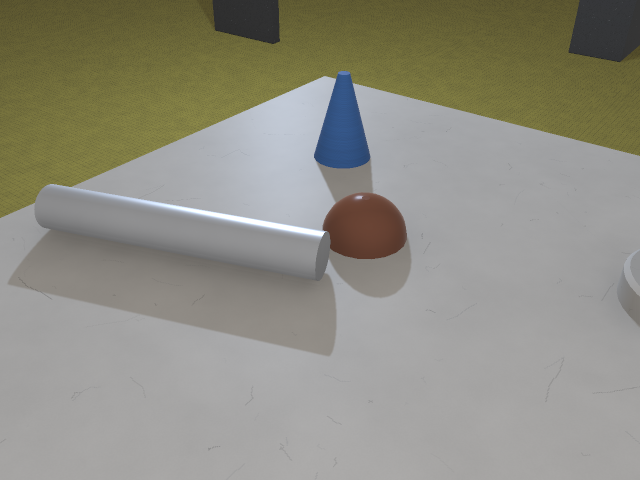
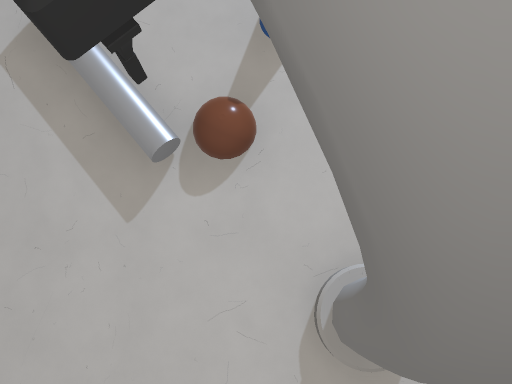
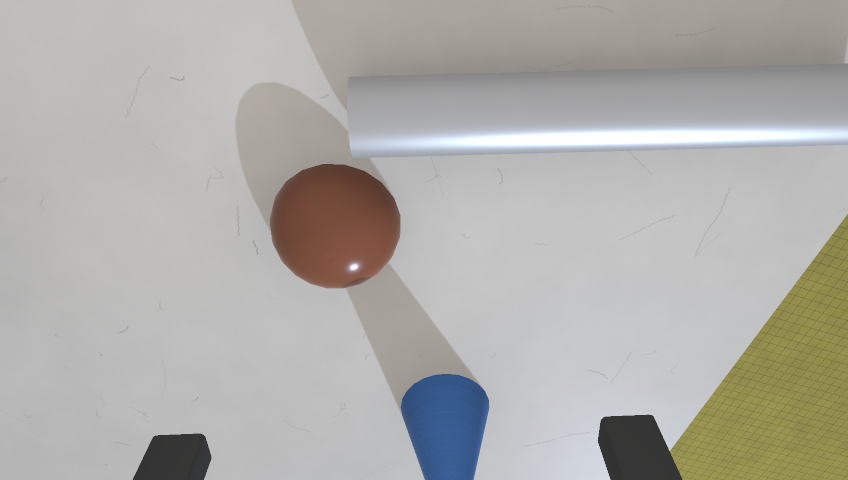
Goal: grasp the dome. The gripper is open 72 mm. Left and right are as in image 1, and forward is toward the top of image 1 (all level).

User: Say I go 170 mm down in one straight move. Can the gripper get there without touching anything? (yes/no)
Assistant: no
